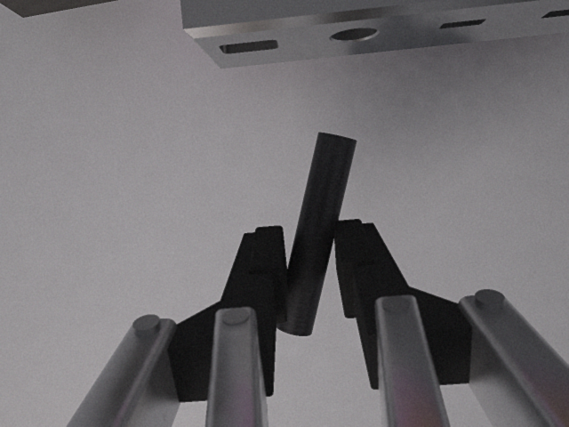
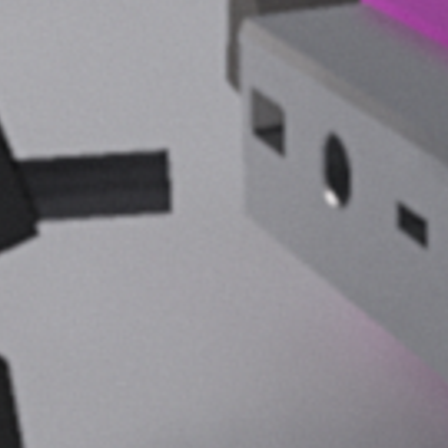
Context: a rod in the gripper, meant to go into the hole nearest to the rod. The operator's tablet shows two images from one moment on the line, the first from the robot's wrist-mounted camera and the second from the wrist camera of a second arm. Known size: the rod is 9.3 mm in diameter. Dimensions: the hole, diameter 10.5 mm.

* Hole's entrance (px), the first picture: (354, 35)
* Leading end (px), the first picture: (337, 136)
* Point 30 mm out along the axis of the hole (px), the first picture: (364, 165)
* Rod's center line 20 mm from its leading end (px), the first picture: (318, 219)
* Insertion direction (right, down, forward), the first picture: [-0.09, -0.99, -0.06]
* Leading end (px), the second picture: (170, 181)
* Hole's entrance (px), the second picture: (335, 170)
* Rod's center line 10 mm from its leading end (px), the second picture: (98, 186)
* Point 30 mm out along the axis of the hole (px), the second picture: (135, 202)
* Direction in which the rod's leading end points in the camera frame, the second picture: [0.99, -0.07, 0.13]
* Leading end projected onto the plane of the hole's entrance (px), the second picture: (319, 158)
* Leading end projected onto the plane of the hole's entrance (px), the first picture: (329, 38)
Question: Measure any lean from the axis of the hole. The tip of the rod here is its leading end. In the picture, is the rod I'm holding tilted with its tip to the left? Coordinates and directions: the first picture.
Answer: No
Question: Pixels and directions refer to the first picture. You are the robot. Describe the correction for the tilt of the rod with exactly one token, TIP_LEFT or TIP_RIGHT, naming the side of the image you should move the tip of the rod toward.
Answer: TIP_LEFT
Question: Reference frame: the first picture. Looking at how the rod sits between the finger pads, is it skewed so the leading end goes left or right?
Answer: Right
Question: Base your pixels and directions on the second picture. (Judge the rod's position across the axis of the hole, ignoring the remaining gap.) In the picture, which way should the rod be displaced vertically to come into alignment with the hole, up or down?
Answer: Down
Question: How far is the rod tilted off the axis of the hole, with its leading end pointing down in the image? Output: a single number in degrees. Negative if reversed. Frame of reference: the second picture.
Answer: 5
